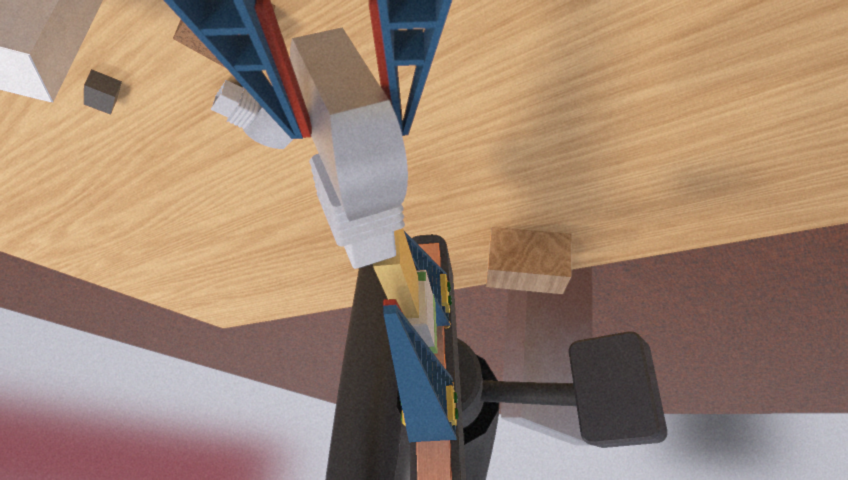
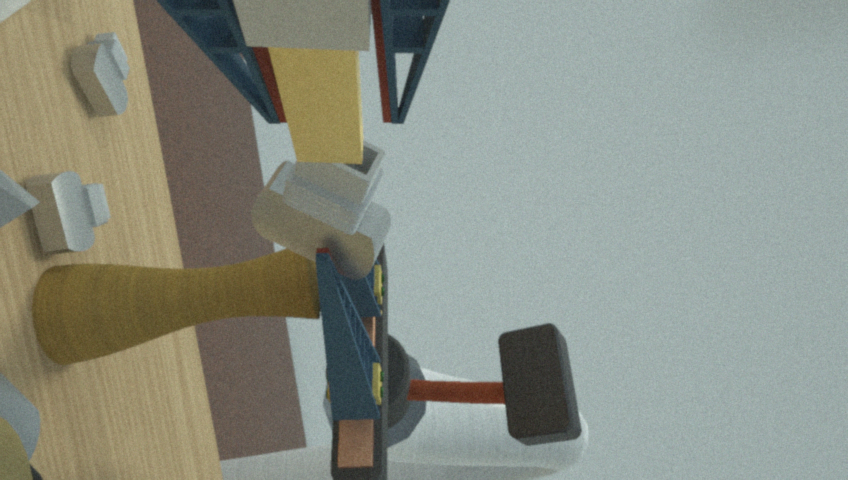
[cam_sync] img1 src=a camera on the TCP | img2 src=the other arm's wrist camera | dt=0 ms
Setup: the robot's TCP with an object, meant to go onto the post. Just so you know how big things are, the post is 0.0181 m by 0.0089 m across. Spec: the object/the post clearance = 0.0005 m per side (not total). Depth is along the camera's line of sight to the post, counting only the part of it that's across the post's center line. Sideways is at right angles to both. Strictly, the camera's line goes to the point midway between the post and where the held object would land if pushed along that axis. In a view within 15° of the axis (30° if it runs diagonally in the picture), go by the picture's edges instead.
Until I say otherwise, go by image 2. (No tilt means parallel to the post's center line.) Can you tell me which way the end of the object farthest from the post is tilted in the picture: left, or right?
Left
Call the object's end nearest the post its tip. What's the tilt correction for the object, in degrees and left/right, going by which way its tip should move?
14.3° left
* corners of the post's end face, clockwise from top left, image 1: (373, 219), (399, 216), (399, 264), (373, 266)
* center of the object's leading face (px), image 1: (364, 237)
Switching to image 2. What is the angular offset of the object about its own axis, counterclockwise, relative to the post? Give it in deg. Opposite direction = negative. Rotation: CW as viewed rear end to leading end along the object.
21.1
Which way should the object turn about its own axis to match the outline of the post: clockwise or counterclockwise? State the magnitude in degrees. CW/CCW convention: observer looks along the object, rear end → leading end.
clockwise, 21.1°
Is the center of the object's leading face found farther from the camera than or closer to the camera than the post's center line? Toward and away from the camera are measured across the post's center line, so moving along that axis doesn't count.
farther
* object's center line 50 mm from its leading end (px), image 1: (343, 105)
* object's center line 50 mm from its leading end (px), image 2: (319, 230)
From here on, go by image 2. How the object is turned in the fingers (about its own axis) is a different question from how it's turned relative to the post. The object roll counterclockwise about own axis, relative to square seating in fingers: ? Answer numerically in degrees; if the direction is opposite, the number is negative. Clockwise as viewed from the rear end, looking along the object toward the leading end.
21.6
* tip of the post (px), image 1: (386, 241)
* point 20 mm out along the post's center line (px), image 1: (374, 209)
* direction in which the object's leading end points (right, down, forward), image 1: [0.04, 0.68, 0.74]
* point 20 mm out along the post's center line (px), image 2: (335, 184)
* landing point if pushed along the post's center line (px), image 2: (342, 133)
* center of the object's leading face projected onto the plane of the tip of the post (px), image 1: (369, 250)
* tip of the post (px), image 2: (330, 149)
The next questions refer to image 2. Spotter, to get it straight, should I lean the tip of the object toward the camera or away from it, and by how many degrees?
Toward the camera, 3.3°
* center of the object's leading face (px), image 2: (343, 149)
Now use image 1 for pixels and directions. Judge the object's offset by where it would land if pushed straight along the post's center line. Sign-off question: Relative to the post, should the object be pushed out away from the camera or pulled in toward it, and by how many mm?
Out away from the camera, 1 mm
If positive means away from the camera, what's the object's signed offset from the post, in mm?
-1 mm
